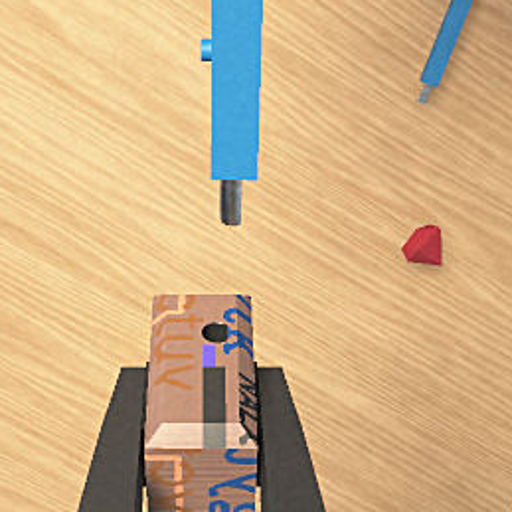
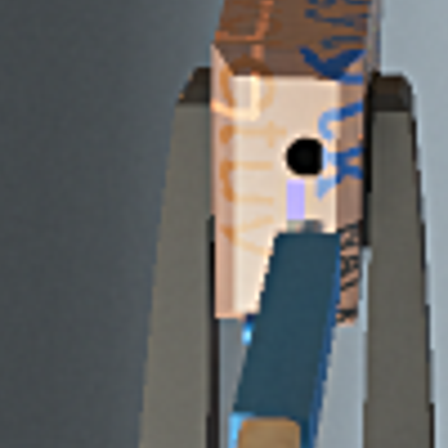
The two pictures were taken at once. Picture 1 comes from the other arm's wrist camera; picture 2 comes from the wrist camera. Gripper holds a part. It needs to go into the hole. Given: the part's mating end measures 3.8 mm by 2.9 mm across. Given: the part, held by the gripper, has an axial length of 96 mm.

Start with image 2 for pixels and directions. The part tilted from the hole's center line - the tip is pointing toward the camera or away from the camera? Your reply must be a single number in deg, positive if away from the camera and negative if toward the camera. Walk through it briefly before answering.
Tip at [313, 236]
30 mm back along its center line: [289, 354]
If it were straight, that would be at [288, 397]
The difference has a component of 40.5 px toward the camera
At about 10.13 px/mm, that's 40.5 / 10.13 = 4.0 mm
Its rear end leans asin(4.0 / 30) = 8° that way, so its tip points away from the camera
=> 8
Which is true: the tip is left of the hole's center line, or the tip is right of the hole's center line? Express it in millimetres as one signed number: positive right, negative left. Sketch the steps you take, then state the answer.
Tip at [313, 236], hole at [307, 157]
Gap along the axis ≈ 19.5 mm
Pushed straight in, it lands at [327, 147]
Its miss has a component of 18.3 px right
Scale that way ≈ 9.83 px/mm
Offset = 18.3 / 9.83 = 1.9 mm
=> 1.9
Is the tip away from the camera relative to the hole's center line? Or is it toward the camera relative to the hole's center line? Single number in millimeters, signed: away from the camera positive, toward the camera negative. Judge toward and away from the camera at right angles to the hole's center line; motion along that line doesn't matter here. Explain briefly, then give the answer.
Image 2: tip at [313, 236], hole at [307, 157]
Image 1: tip at [232, 220], hole at [216, 332]
Let g be the gap along the axis, d the offset away from image 2's camera, and s the offset to the right in image 2
s ≈ 1.9 mm
In image 2 it looks 7.2 mm out along the axis: 0.44 g + 0.9 d - 0.01 s = 7.2
In image 1 it looks 15.3 mm out along the axis: 0.74 g - 0.67 d - 0.08 s = 15.3
Solving: g = 19.5 mm, d = -1.5 mm
=> -1.5
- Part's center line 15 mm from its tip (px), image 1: [234, 117]
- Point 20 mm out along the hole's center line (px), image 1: [218, 222]
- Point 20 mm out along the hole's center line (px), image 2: [291, 248]
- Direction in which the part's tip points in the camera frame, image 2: [0.12, -0.39, 0.91]
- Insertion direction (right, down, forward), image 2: [0.12, -0.51, 0.85]
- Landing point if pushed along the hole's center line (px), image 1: [230, 327]
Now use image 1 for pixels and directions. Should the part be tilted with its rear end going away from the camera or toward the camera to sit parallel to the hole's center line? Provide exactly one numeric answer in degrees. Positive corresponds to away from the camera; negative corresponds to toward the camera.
-8
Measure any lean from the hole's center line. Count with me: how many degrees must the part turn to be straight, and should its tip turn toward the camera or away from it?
8 degrees, away from the camera.
